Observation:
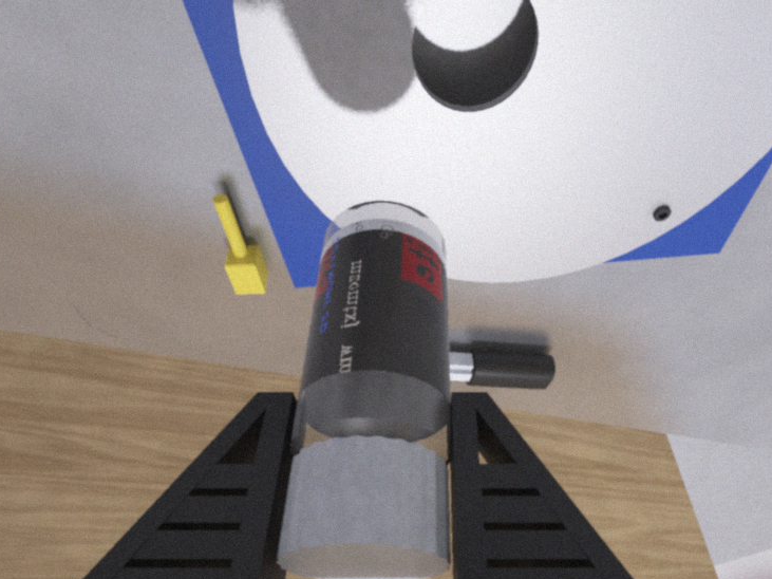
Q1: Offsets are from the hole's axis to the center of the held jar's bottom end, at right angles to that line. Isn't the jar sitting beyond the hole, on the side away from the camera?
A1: Yes
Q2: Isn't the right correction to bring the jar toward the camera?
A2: Yes
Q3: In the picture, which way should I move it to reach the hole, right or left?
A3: right
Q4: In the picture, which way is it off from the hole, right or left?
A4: left
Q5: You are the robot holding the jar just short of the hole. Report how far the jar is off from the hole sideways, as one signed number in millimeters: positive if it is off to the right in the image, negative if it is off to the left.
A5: -20.4 mm
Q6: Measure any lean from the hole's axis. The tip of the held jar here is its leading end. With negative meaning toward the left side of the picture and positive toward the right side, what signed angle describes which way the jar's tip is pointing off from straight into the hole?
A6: +4°
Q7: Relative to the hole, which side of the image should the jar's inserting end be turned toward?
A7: Left
